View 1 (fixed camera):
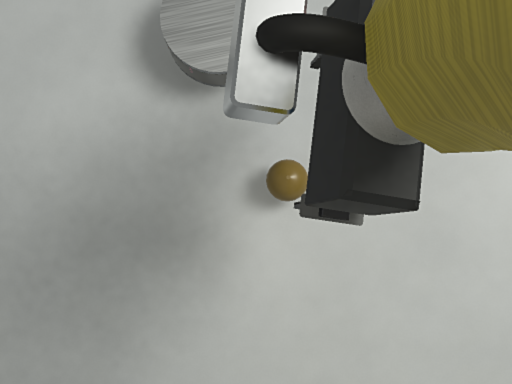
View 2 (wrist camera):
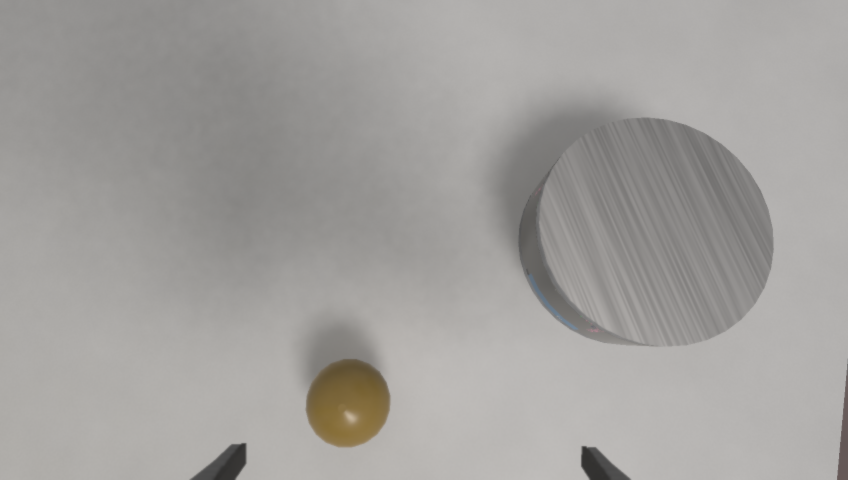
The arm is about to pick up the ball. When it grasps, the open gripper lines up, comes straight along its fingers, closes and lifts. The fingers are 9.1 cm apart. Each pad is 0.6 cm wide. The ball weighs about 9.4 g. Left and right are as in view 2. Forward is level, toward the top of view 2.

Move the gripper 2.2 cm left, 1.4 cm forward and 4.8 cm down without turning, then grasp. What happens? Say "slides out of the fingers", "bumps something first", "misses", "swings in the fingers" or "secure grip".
secure grip

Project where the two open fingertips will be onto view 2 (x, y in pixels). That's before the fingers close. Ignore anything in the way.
[237, 382] and [477, 384]

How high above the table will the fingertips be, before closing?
1.3 cm

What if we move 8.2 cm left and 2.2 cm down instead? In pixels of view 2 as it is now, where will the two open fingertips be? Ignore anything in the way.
[10, 437] and [301, 439]

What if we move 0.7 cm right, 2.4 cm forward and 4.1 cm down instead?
[312, 355] and [557, 357]
